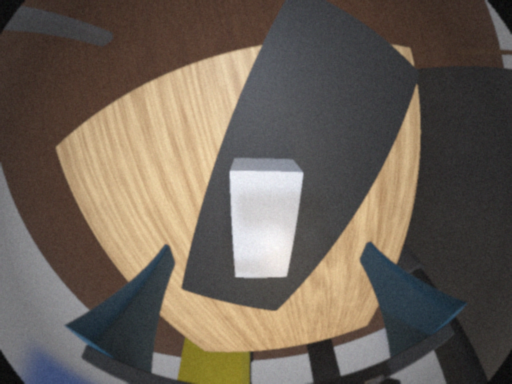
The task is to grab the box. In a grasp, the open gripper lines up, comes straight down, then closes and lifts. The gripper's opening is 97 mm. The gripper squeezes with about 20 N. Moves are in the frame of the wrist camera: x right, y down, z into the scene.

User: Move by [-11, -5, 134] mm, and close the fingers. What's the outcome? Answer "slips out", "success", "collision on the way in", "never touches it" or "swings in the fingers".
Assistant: success
